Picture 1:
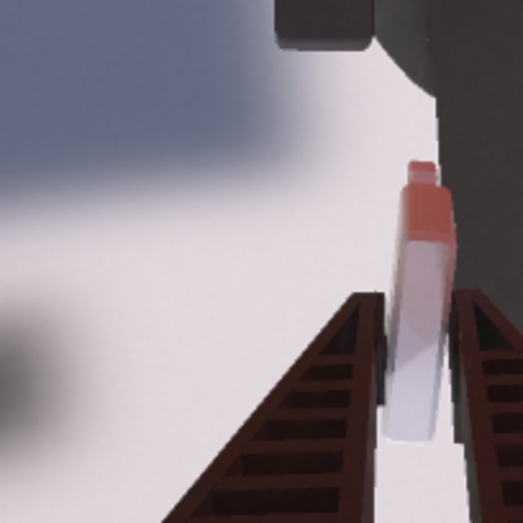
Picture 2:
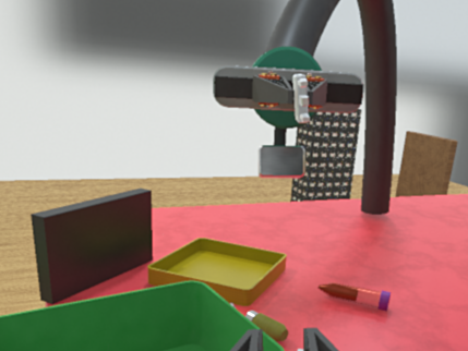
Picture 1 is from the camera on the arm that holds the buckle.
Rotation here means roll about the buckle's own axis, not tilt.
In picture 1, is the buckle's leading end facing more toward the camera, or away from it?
Away

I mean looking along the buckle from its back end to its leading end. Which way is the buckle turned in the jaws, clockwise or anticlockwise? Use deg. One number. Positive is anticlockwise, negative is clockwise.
-7

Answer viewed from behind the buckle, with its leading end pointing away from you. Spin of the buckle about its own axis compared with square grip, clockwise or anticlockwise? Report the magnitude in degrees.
Clockwise, 7°

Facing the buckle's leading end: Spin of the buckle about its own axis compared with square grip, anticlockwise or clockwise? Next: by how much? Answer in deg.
Anticlockwise, 7°

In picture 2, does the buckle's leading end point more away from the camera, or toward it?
Toward

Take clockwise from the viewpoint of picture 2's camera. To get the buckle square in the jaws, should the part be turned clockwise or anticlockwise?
Clockwise
